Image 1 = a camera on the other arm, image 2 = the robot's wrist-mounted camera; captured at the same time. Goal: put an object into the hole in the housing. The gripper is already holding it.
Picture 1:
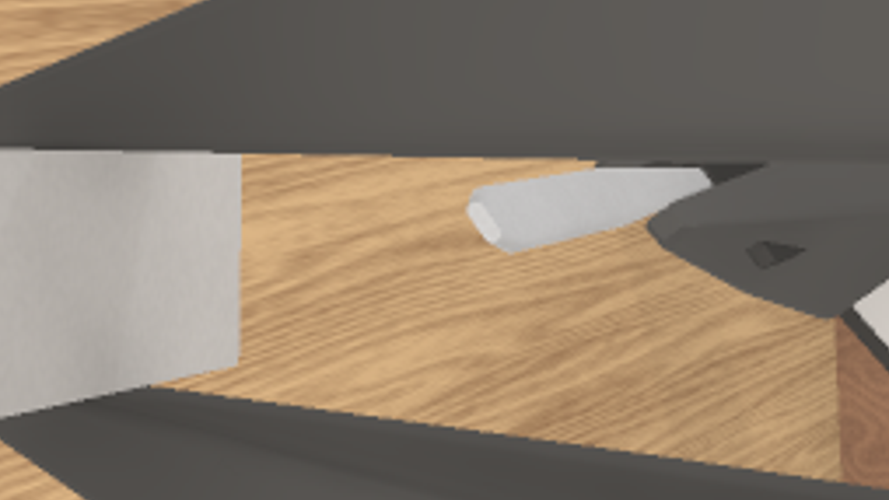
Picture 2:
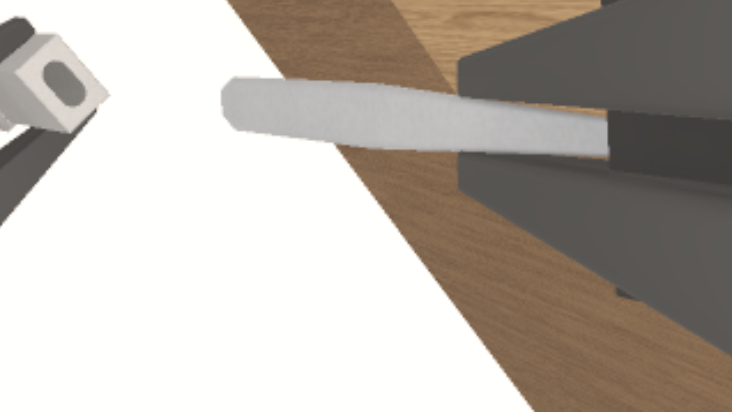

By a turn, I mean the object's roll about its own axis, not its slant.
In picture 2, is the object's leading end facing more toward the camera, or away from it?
away
